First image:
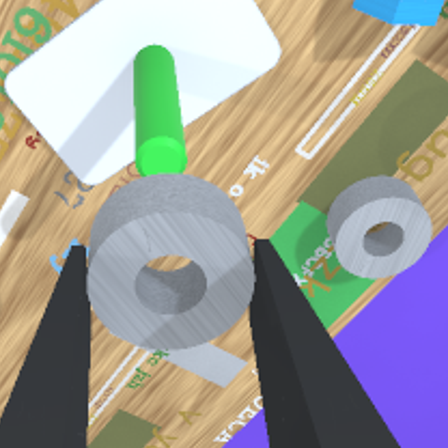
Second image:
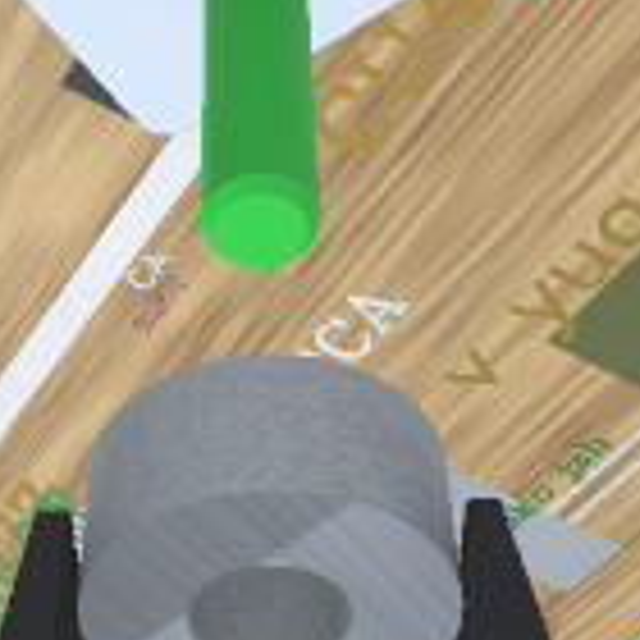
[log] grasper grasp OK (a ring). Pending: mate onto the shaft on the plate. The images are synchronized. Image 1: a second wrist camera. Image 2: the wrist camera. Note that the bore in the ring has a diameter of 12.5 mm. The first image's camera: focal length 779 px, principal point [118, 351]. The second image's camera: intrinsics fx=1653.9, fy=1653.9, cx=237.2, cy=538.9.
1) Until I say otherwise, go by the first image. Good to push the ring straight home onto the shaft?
Yes. It's lined up and straight, so guide it straight on.
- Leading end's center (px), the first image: [167, 242]
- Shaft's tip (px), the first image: [161, 163]
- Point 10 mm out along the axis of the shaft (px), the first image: [162, 186]
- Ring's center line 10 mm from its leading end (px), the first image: [169, 273]
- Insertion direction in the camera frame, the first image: [0.01, -0.64, 0.77]
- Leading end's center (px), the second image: [267, 481]
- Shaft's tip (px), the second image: [261, 231]
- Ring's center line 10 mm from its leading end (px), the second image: [269, 578]
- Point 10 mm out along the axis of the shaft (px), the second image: [263, 304]
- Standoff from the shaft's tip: 32 mm
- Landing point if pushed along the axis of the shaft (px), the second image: [261, 229]
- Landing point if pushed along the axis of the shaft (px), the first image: [161, 164]
